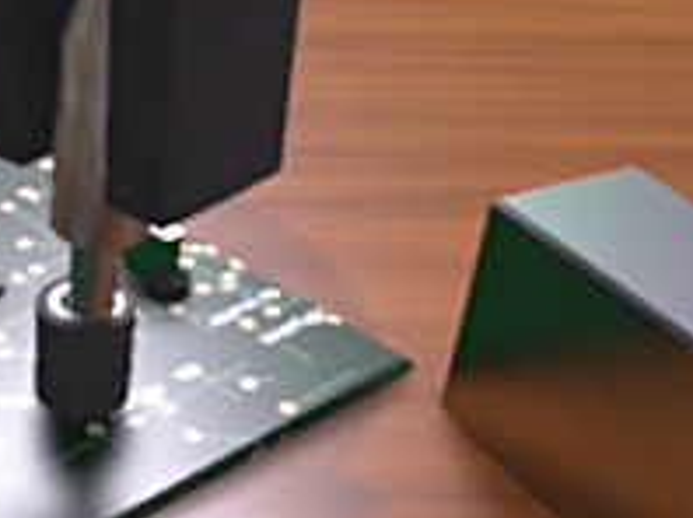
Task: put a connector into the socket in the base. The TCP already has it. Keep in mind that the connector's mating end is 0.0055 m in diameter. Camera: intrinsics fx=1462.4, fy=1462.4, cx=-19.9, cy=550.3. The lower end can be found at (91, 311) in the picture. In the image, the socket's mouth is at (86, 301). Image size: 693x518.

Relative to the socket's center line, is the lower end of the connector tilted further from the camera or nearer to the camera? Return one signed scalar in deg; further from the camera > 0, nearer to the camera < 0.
1
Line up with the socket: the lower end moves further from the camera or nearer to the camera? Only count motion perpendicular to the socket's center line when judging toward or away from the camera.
further
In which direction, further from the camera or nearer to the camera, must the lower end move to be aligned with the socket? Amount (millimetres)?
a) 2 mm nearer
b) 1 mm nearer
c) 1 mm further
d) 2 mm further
d
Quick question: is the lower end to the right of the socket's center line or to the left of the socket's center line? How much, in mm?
right, 1 mm
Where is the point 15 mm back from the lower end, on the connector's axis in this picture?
(101, 189)
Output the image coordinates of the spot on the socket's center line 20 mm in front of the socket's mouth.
(94, 134)
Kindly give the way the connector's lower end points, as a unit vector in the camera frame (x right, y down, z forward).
[-0.02, 0.73, 0.69]
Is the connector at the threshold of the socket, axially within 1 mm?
yes
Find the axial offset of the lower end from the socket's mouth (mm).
0 mm
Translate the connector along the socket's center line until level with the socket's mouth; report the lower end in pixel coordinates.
(90, 313)
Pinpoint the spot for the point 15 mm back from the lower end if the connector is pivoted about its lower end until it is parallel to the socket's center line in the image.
(97, 187)
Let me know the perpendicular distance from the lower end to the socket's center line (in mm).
2 mm
